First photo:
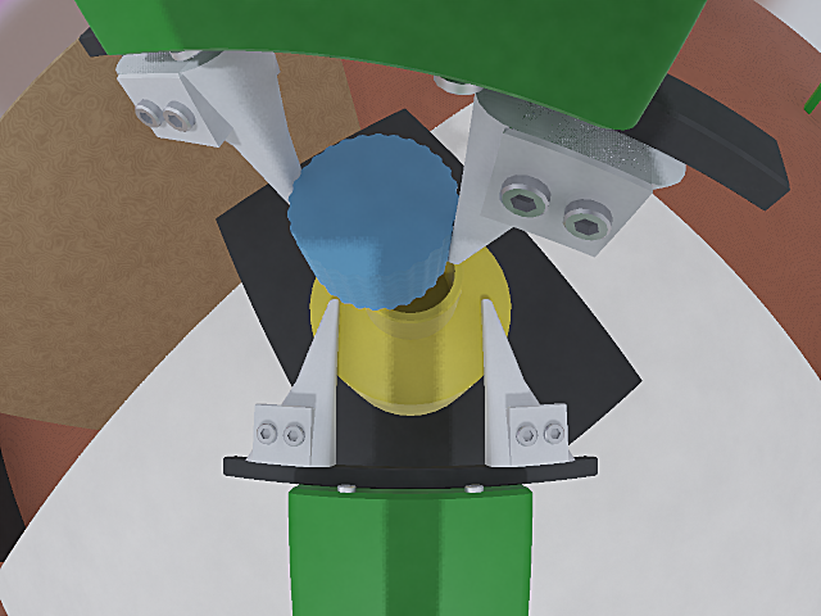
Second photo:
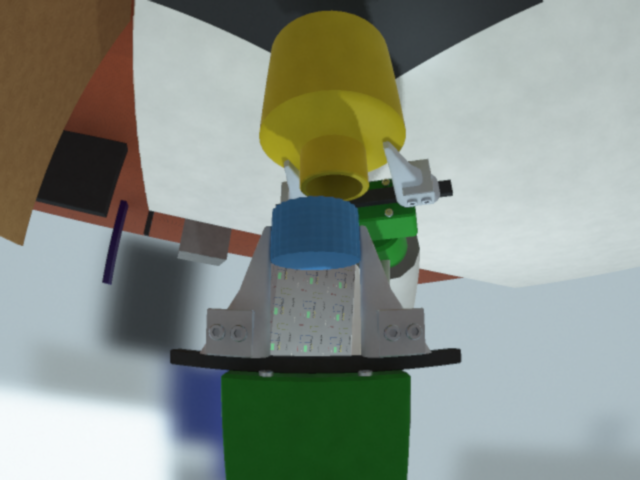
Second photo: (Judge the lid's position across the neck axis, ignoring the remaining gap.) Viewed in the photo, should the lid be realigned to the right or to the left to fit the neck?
Right
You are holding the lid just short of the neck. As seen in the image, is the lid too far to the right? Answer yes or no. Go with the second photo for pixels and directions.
No
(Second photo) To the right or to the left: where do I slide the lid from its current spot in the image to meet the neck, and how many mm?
To the right, 8.1 mm
